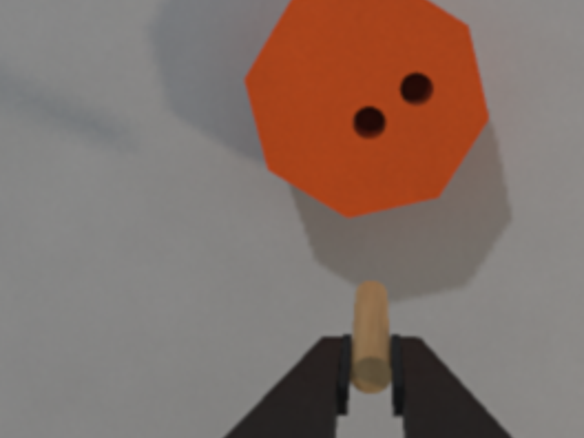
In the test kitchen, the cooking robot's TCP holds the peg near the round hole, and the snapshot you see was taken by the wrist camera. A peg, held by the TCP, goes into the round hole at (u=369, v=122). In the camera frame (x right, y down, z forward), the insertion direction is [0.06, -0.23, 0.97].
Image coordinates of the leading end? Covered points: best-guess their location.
(371, 295)
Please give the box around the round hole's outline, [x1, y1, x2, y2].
[352, 106, 386, 139]
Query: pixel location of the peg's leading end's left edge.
(355, 295)
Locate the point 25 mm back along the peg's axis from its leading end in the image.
(371, 367)
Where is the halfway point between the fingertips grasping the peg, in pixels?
(371, 348)
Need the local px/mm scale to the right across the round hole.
5.8
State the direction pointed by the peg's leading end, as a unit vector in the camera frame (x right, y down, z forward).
[0.06, -0.24, 0.97]
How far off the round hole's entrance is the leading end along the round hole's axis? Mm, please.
Hard to tell when looking along the axis: roughly 14 to 28 mm. A look from the side would help.
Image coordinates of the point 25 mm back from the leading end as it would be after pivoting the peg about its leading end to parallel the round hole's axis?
(370, 364)
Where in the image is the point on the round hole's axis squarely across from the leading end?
(368, 135)
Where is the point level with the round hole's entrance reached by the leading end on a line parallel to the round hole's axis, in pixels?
(371, 259)
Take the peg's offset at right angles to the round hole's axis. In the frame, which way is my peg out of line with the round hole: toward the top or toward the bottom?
bottom
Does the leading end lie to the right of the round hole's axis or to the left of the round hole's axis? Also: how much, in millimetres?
Right, 0.7 mm
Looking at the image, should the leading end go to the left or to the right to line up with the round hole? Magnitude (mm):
Left, 0.7 mm
